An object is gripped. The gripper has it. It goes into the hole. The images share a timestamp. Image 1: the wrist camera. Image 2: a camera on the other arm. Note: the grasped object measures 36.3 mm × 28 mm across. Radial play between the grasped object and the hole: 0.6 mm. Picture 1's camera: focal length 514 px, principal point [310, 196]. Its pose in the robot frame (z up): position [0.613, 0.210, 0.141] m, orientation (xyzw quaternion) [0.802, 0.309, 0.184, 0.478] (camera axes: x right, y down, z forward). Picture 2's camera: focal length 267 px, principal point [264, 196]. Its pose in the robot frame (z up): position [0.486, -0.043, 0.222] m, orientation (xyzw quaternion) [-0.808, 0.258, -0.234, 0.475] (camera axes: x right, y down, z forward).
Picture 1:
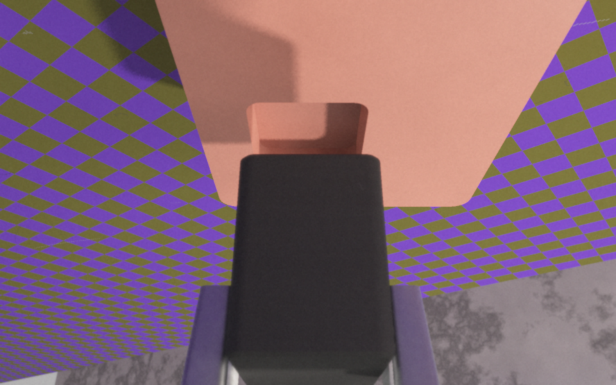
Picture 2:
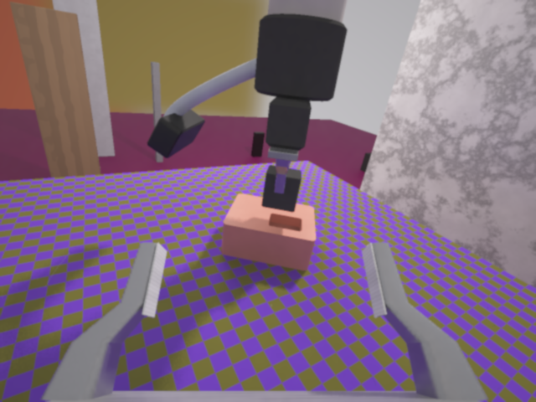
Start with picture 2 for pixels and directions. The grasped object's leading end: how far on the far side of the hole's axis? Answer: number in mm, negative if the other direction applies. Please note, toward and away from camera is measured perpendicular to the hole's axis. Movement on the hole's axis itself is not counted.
0.5
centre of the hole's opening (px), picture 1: [307, 147]
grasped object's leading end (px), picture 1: [310, 196]
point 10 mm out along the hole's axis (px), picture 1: [307, 180]
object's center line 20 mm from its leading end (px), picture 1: [310, 281]
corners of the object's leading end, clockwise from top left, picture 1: [242, 153], [378, 153], [362, 228], [258, 228]
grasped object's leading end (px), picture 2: [278, 204]
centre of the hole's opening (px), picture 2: [285, 221]
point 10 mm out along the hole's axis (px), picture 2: [287, 214]
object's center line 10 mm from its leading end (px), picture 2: [280, 196]
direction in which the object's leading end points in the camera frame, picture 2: [-0.13, 0.89, 0.44]
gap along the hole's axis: 20.6 mm
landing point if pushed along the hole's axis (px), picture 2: [275, 219]
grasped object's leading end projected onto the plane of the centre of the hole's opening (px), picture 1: [310, 122]
